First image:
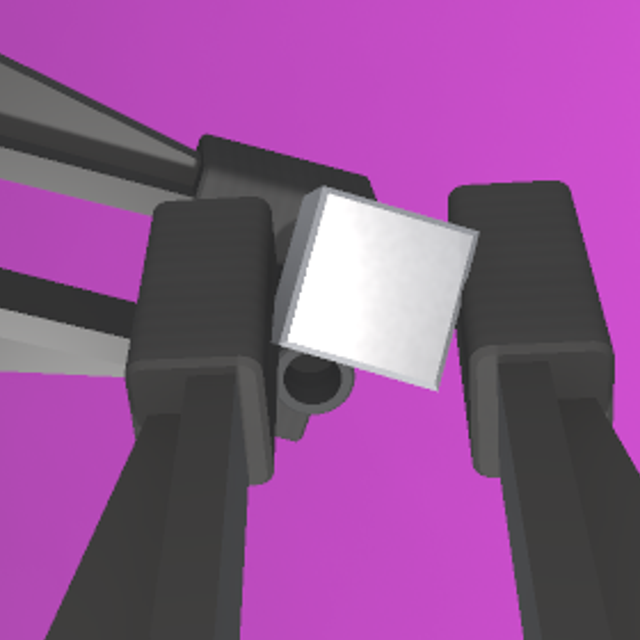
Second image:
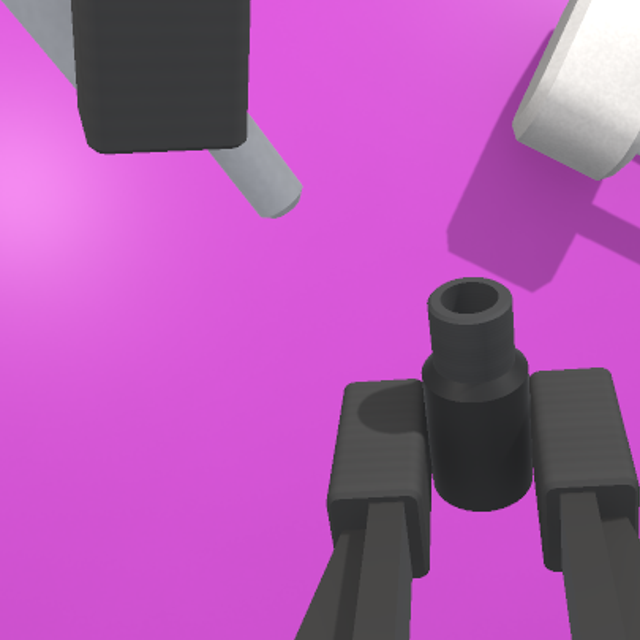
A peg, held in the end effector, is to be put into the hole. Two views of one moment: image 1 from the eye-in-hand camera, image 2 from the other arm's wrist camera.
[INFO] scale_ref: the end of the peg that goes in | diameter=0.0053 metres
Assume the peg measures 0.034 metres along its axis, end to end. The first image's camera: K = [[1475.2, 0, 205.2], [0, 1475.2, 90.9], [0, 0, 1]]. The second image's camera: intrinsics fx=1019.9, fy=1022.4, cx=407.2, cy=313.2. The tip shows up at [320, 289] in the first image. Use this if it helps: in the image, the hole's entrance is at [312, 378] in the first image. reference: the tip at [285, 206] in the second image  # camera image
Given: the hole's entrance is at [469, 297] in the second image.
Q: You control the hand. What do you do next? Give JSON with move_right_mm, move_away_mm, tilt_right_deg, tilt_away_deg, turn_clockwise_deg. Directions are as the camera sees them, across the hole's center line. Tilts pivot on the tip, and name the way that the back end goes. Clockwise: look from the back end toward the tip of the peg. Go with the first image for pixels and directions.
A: {"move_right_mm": -1.7, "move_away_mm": 18.4, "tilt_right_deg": -7, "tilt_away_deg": 25, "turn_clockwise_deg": 0}
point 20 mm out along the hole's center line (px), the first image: [320, 475]
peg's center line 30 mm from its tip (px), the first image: [371, 288]
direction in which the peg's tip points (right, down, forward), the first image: [-0.06, 0.14, 0.99]
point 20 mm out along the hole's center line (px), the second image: [456, 132]
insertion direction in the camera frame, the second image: [0.10, 0.83, 0.55]
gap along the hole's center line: 16 mm
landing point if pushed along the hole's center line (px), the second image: [309, 335]
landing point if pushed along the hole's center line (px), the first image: [314, 227]

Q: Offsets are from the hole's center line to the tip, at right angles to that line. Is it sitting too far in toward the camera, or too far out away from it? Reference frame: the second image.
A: Too far in toward the camera

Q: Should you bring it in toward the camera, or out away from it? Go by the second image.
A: Out away from it

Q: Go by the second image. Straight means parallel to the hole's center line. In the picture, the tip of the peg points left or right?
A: right

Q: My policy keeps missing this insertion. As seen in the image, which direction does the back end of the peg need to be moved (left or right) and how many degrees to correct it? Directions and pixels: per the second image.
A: Right, 25.8 degrees
